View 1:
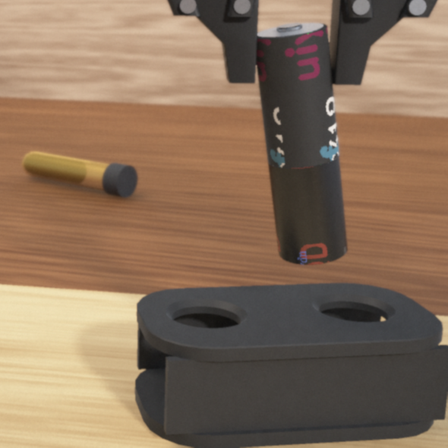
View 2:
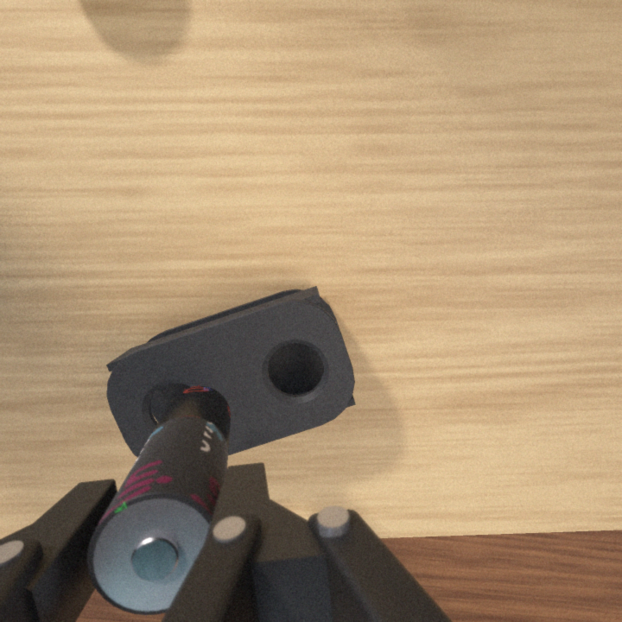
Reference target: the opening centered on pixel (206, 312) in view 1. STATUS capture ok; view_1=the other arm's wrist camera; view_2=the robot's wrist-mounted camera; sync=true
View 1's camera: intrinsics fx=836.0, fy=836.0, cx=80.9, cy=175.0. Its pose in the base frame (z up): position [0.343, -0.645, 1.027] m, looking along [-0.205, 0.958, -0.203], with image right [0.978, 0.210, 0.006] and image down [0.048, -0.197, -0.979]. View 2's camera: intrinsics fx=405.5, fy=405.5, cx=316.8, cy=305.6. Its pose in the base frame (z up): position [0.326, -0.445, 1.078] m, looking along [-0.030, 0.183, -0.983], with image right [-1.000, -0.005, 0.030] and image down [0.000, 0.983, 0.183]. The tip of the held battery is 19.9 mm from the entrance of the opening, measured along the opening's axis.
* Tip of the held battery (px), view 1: [312, 251]
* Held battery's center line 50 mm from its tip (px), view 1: [296, 96]
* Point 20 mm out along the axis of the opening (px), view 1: [208, 252]
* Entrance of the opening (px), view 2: [295, 372]
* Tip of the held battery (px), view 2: [198, 416]
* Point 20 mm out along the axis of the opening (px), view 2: [294, 392]
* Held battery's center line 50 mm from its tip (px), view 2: [175, 493]
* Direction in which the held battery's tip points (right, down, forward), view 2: [-0.19, -0.06, 0.98]
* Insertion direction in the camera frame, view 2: [-0.03, -0.18, 0.98]
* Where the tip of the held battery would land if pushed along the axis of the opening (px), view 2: [212, 393]
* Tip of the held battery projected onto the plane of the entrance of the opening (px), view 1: [308, 311]

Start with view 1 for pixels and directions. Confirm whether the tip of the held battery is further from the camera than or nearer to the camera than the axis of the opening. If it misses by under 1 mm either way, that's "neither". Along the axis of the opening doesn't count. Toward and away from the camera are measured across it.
Further

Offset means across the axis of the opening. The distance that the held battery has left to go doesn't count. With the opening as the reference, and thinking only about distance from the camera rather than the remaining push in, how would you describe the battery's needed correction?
Closer to the camera

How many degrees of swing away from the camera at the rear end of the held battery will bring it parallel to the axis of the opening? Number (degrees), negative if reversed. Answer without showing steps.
7.3

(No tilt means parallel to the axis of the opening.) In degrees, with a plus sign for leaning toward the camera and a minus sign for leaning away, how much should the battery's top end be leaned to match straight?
-7.3°

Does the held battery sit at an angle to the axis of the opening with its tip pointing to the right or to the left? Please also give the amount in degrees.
Right, 9.0 degrees

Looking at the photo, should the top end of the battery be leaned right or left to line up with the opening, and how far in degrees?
Right, 9.0°

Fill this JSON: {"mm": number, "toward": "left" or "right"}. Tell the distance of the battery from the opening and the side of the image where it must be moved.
{"mm": 32, "toward": "left"}
